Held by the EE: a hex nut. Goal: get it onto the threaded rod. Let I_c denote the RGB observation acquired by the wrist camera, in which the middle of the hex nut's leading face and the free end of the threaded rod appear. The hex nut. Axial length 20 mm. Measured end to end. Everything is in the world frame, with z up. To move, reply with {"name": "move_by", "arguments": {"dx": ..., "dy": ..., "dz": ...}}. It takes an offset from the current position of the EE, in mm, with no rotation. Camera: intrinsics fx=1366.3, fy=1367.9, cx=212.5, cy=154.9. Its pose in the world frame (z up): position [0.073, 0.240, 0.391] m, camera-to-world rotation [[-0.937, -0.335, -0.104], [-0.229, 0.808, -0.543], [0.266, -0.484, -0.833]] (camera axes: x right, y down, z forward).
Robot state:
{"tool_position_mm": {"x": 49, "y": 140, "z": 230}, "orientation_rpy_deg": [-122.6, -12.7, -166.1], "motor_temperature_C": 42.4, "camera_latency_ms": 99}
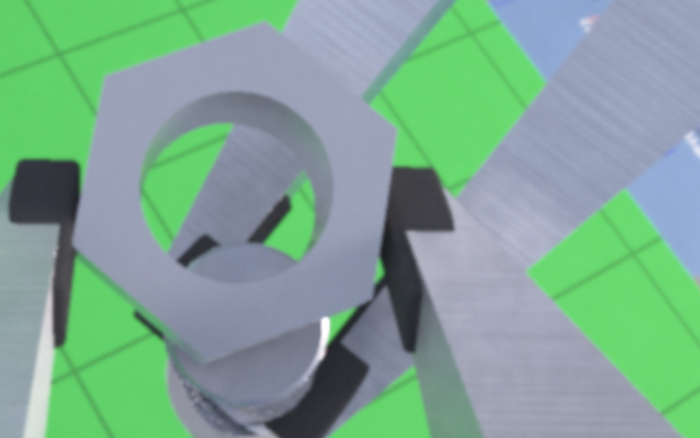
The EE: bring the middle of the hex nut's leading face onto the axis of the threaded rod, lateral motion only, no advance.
{"name": "move_by", "arguments": {"dx": -7, "dy": 14, "dz": -3}}

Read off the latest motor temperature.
42.4 C

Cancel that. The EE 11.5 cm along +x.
{"name": "move_by", "arguments": {"dx": 115, "dy": 0, "dz": 0}}
